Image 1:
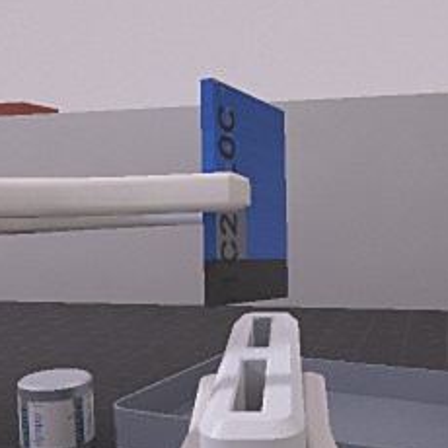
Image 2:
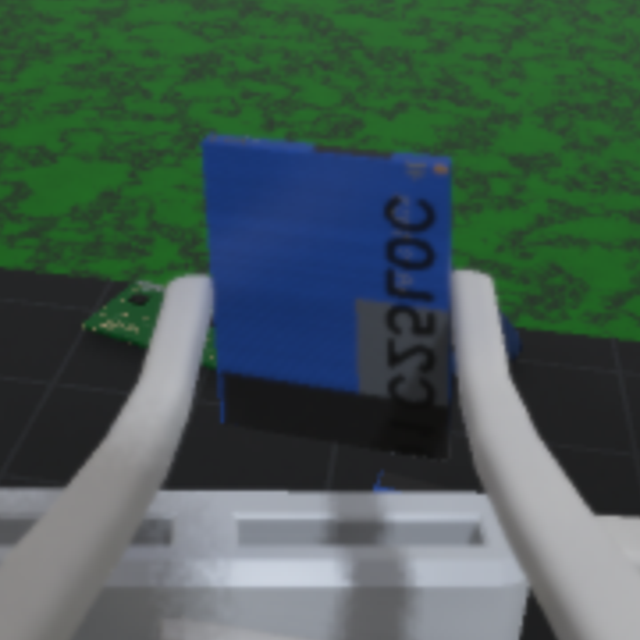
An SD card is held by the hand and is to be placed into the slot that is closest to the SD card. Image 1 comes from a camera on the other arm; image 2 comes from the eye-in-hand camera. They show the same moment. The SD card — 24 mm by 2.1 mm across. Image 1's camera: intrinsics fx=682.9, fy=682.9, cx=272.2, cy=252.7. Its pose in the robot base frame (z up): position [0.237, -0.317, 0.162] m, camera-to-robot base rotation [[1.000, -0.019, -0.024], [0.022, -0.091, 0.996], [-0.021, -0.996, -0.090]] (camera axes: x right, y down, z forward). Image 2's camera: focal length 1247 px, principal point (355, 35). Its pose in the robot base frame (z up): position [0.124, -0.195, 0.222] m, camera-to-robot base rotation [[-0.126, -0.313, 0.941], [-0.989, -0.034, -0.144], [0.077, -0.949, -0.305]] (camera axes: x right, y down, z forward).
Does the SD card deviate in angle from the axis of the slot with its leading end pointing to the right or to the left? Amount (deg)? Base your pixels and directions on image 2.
right, 8°
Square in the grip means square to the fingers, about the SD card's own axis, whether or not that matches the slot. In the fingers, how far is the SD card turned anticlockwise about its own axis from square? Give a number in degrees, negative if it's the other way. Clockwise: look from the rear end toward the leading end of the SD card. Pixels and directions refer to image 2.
-16
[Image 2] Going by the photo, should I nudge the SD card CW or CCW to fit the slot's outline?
Nudge it 24° CCW.
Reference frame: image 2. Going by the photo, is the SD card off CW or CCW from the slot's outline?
It's off 24° CW.
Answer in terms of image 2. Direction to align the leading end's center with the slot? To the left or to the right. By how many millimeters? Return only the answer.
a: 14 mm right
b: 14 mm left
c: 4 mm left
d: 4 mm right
d
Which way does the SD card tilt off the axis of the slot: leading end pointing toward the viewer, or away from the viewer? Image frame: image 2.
away
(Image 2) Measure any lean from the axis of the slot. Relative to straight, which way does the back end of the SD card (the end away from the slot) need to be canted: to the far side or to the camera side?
Far side
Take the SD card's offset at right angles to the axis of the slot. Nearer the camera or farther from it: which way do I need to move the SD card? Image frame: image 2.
Farther from it.
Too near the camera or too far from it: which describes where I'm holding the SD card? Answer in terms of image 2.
Too near the camera.
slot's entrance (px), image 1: (251, 380)
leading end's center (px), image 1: (250, 301)
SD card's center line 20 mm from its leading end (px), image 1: (247, 172)
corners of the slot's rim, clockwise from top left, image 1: (243, 357), (267, 356), (261, 410), (231, 411)
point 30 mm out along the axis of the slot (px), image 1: (245, 181)
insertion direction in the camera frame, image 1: [0.03, 0.99, 0.12]
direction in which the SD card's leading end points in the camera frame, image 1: [0.02, 1.00, -0.01]
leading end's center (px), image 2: (334, 437)
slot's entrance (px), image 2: (361, 529)
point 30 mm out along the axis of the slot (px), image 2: (395, 276)
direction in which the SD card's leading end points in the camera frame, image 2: [0.03, 0.95, 0.32]
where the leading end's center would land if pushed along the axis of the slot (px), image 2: (323, 529)
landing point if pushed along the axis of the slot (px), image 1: (252, 372)
